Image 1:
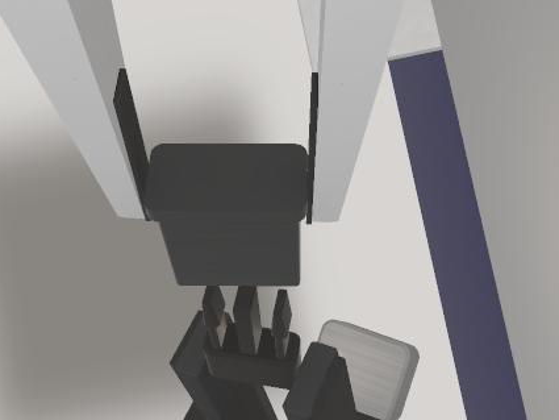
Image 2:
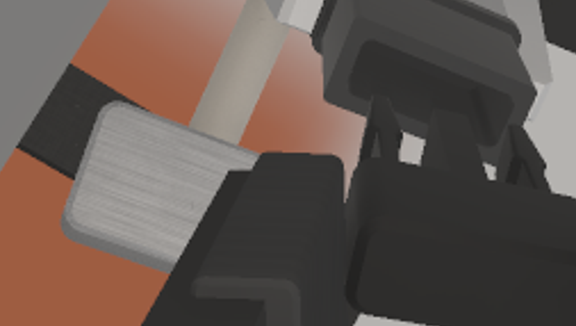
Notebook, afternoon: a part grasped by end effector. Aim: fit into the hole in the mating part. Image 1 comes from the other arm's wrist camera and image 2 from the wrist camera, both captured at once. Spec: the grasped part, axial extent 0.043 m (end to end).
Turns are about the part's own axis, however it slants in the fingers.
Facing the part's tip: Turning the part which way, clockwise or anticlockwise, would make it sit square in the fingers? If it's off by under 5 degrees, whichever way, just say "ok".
Clockwise
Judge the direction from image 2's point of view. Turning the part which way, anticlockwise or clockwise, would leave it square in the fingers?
Anticlockwise
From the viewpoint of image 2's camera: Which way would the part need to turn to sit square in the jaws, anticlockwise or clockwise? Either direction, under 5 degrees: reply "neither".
Anticlockwise
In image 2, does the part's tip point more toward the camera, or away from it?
Away
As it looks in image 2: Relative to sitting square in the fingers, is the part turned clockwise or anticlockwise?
Clockwise
